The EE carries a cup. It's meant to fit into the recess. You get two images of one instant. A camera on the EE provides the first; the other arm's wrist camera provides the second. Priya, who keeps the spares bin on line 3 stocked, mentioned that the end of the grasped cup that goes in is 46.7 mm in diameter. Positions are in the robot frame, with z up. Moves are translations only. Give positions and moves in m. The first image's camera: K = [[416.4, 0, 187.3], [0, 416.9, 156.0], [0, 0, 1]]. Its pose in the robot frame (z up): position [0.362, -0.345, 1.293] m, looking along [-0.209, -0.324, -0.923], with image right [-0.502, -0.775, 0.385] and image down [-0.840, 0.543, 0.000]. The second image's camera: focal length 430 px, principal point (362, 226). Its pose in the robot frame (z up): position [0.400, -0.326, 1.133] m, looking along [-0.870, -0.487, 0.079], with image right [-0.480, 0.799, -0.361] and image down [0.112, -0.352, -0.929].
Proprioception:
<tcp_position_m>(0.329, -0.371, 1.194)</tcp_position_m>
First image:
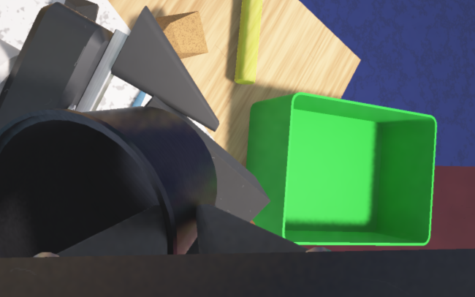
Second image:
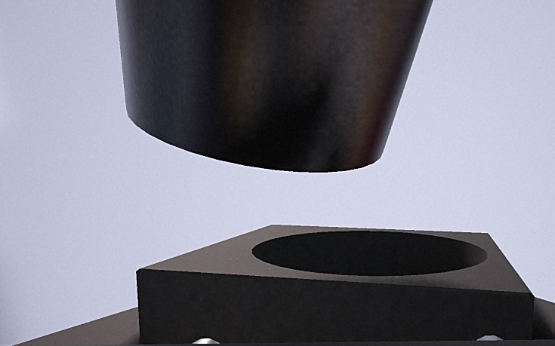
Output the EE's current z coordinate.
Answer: 1.194
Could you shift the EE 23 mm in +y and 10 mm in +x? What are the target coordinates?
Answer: (0.339, -0.348, 1.194)
